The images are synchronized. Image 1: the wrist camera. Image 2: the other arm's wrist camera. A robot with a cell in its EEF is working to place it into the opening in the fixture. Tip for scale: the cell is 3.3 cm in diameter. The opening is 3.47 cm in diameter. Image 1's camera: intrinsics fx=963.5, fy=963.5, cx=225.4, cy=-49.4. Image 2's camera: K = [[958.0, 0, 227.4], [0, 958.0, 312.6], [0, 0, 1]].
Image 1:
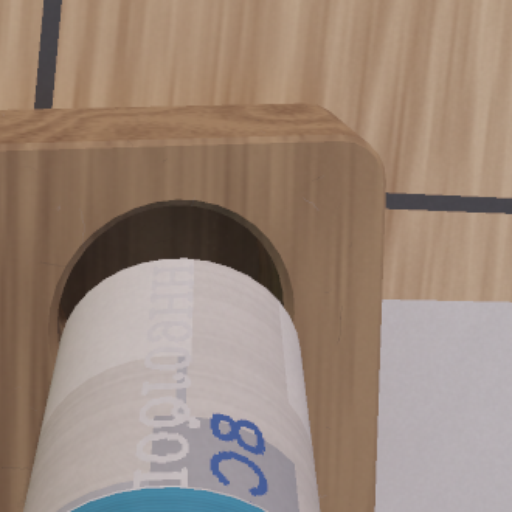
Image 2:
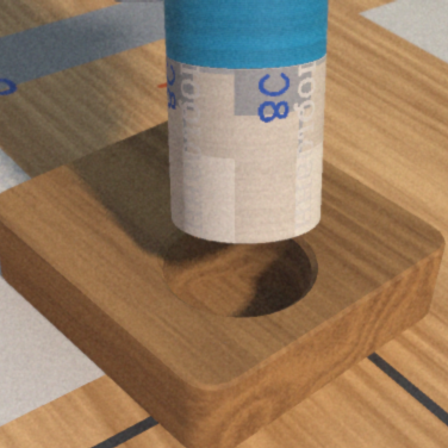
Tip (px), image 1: (180, 359)
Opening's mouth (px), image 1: (174, 320)
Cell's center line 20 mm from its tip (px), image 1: (174, 481)
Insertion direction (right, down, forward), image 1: [-0.18, -0.08, 0.98]
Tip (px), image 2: (245, 216)
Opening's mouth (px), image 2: (237, 262)
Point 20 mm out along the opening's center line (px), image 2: (241, 191)
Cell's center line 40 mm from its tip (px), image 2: (245, 32)
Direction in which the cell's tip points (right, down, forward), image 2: [0.01, 0.90, 0.44]
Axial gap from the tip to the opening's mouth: 13.3 mm
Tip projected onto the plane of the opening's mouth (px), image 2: (242, 262)
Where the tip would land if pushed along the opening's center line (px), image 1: (168, 315)
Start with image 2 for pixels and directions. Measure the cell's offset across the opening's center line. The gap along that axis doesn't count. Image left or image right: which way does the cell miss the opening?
Image right
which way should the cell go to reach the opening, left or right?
left
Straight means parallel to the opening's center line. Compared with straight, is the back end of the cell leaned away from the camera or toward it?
Away from the camera
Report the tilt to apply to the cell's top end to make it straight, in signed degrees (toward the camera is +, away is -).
+16°
